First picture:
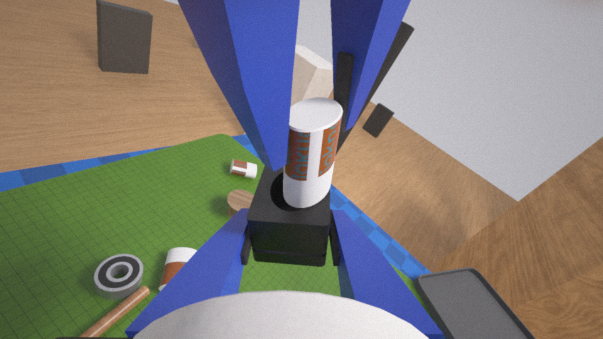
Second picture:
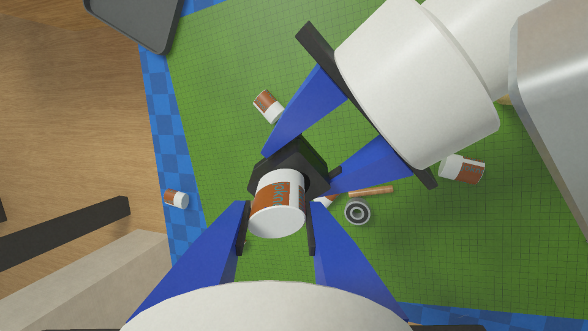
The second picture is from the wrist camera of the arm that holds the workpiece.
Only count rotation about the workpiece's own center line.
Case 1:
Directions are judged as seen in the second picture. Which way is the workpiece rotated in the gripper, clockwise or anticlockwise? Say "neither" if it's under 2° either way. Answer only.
anticlockwise
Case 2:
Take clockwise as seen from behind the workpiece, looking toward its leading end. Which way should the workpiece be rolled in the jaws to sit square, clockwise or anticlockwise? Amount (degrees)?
clockwise, 18.7°
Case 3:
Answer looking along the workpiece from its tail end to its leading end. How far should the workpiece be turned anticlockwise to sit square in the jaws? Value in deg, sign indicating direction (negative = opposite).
-18.7
